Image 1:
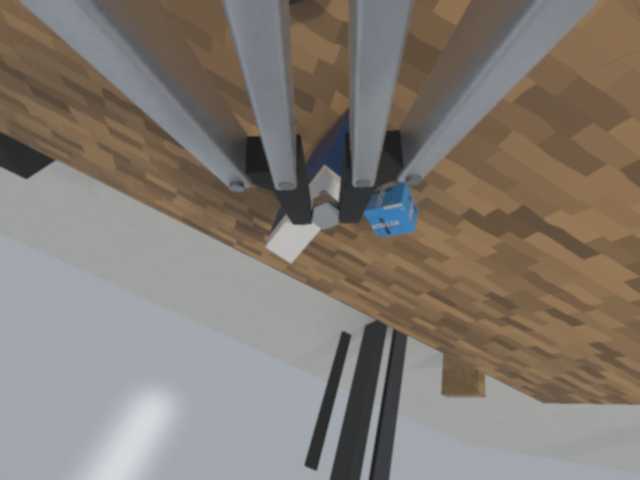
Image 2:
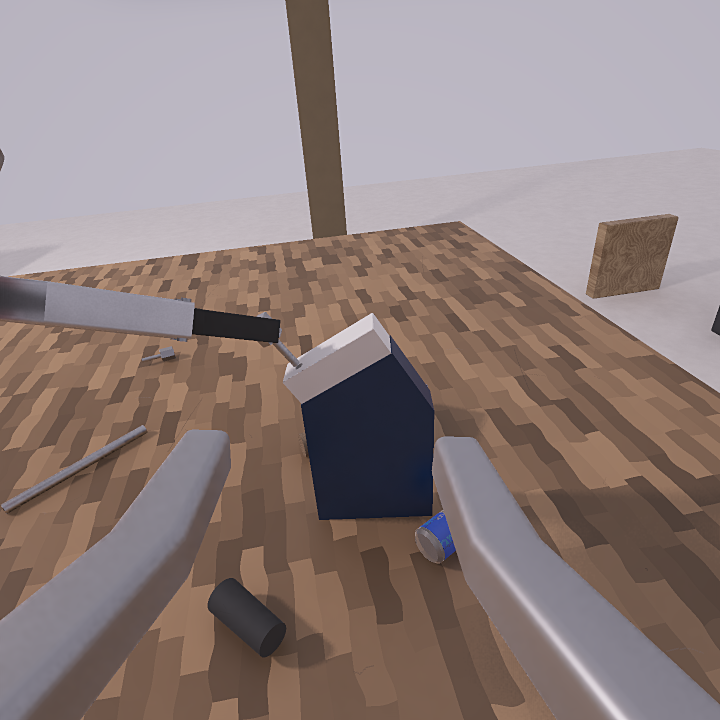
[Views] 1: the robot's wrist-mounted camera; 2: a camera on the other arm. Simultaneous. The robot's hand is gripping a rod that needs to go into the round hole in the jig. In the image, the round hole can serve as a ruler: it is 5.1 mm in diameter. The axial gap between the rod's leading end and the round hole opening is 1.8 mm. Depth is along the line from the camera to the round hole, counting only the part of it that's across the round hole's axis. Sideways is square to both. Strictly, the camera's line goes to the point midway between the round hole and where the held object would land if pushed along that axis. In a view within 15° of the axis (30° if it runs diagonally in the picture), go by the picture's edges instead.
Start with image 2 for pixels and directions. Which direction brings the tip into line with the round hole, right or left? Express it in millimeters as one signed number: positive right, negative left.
0.2

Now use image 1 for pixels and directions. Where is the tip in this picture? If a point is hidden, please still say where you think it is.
(323,195)

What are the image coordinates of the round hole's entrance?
(323,194)

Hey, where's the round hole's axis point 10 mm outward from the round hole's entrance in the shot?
(323,200)

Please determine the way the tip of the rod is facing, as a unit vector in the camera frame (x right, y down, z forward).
[-0.02, -0.43, 0.90]

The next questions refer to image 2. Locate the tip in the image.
(296,364)

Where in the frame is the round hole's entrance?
(298,366)

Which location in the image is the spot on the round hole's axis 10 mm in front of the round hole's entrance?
(288,353)

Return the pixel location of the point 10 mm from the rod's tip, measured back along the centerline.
(285,352)

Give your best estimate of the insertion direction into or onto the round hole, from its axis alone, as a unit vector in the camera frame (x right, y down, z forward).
[0.56, 0.71, 0.42]

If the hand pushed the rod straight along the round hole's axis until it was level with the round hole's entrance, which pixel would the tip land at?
(298,366)

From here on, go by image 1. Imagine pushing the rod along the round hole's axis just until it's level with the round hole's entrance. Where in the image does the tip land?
(323,194)
